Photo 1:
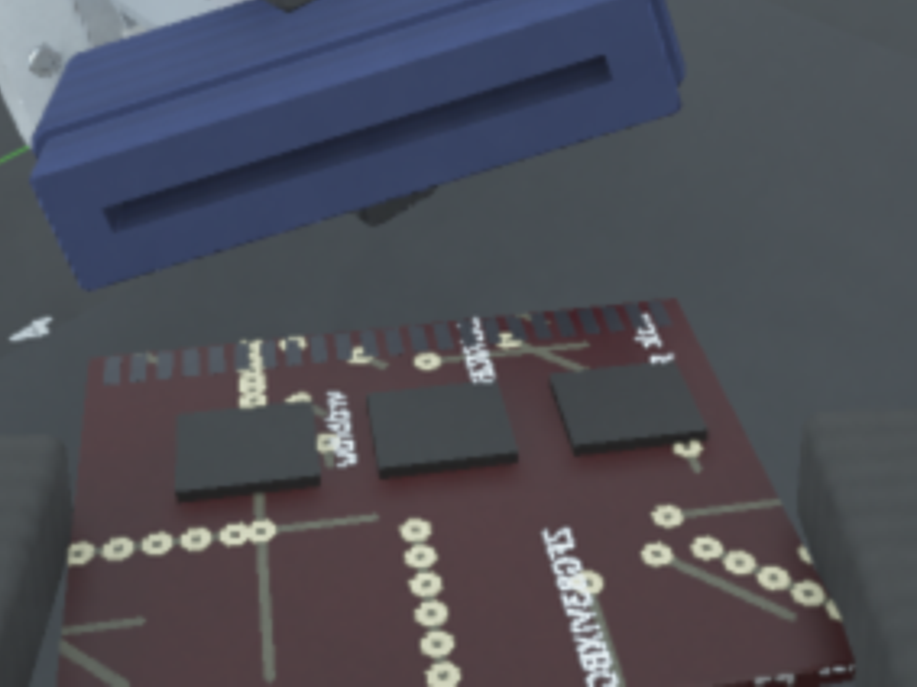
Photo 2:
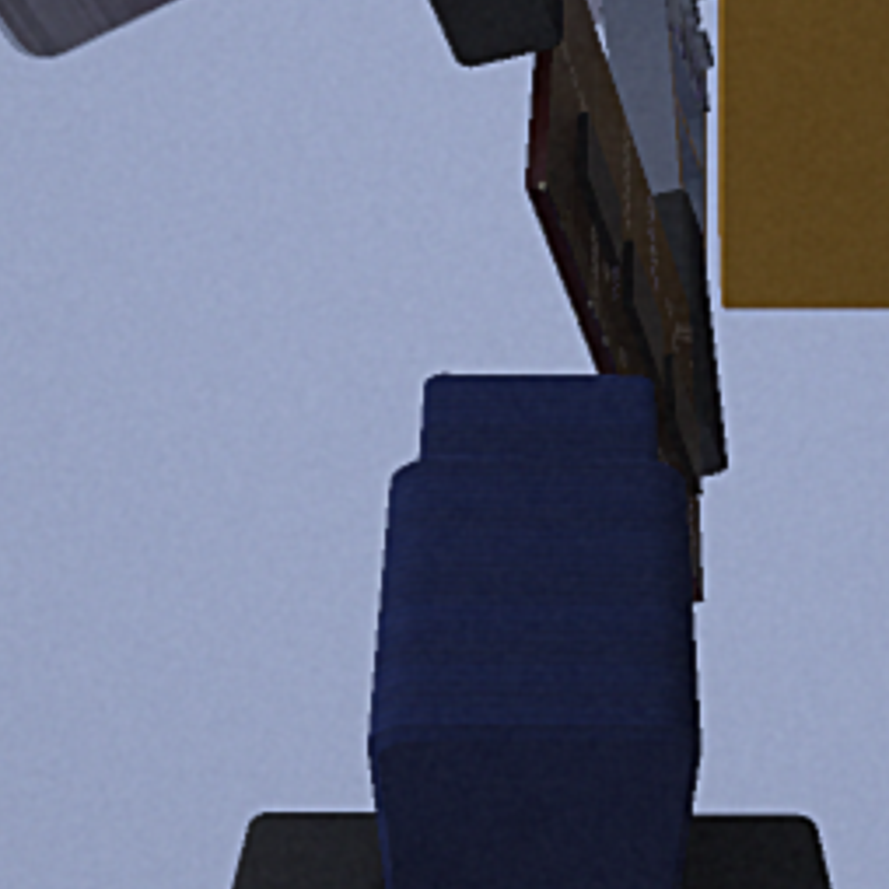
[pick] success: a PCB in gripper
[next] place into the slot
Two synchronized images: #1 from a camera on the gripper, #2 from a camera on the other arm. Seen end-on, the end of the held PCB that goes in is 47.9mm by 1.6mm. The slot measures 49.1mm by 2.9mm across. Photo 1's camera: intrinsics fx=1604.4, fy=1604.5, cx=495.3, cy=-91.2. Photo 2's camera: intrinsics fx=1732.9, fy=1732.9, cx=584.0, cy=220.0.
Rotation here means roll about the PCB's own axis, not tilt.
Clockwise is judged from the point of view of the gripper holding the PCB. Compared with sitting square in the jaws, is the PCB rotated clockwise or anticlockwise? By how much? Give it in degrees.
0°

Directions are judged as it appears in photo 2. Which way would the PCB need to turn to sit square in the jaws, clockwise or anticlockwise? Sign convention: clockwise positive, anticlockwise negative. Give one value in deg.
0
